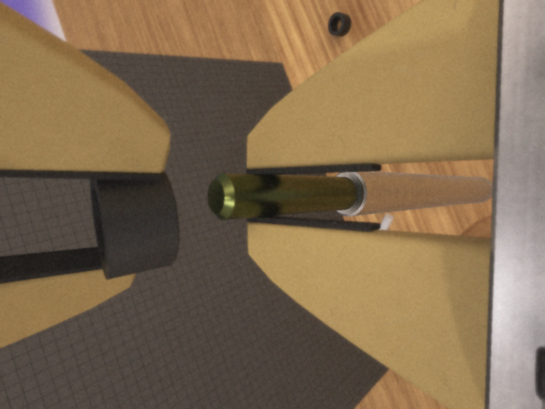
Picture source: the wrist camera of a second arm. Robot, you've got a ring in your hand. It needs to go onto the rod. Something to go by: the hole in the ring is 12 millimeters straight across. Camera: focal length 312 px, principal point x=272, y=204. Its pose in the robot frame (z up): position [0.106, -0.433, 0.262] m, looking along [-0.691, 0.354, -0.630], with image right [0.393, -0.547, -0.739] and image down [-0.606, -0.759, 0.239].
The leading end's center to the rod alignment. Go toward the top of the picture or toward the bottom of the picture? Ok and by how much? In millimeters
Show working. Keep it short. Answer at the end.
Leading end at x=163, y=215, rod at x=215, y=196
Gap along the axis ≈ 8.5 mm
Pushed straight on, it lands at x=205, y=212
Its miss has a component of 15.2 px toward the bottom of the picture
Scale that way ≈ 5.19 px/mm
Offset = 15.2 / 5.19 = 2.9 mm
=> 2.9 mm up
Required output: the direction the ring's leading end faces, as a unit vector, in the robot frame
[0.01, -0.16, -0.99]
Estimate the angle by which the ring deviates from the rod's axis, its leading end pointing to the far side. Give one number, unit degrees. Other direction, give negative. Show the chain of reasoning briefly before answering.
Leading end at x=163, y=215
10 mm back along its center line: x=100, y=223
If it were straight, that would be at x=101, y=219
The difference has a component of 1.5 px to the far side
At about 1.42 px/mm, that's 1.5 / 1.42 = 1.1 mm
Its tail end leans asin(1.1 / 10) = 6° that way, so its leading end points to the near side
=> -6
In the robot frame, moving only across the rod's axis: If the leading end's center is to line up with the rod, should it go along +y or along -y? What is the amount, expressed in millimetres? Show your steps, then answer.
Move toward the bottom of the picture ≈ -2.9 mm, along [-0.59, -0.78, 0.20]
Move to the far side ≈ -4.3 mm, along [-0.80, 0.61, 0.00]
y: -2.9 × -0.78 + -4.3 × 0.61 = -0.4 mm
=> 0.4 mm -y
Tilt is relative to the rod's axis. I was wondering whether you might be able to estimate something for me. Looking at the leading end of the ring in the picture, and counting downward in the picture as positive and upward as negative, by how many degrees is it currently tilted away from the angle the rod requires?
-4°
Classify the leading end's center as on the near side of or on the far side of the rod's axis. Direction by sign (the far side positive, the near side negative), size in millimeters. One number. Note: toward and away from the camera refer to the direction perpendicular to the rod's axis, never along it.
4.3
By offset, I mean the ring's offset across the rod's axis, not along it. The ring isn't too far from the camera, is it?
Yes, it is.
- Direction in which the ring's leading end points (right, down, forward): [0.82, -0.12, 0.56]
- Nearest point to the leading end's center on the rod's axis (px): x=171, y=198
